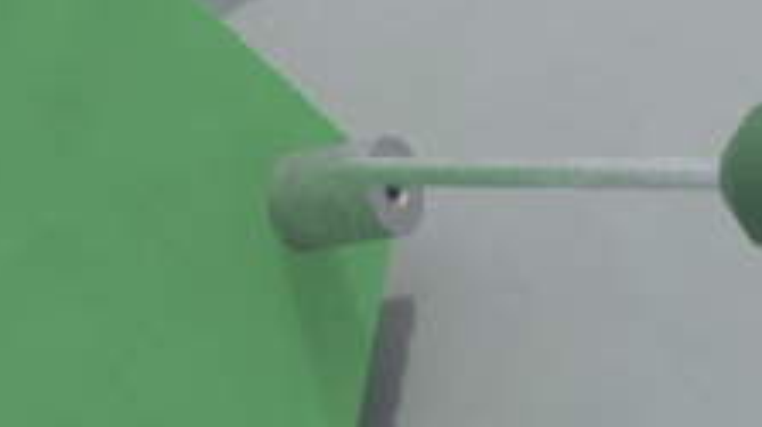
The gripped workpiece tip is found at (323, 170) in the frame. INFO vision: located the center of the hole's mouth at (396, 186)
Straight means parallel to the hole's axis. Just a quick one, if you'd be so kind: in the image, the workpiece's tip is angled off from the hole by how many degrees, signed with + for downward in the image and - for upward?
-8°

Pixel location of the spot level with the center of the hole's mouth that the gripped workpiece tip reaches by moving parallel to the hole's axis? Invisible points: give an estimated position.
(292, 176)

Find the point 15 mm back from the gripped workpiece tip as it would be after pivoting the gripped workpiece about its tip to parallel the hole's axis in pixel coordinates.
(523, 135)

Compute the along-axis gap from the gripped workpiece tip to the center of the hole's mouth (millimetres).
2

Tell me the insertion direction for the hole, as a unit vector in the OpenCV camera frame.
[-0.89, 0.13, 0.44]

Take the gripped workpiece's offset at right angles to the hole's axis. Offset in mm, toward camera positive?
12 mm

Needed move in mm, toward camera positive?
-12 mm

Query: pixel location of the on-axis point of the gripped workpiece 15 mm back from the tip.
(513, 172)

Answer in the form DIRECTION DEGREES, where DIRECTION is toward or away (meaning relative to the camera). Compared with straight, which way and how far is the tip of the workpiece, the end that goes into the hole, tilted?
away 6

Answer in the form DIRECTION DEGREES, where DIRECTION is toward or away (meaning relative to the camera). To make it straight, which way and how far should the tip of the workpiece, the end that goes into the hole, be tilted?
toward 6

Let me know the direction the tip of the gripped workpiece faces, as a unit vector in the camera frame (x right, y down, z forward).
[-0.85, -0.03, 0.52]
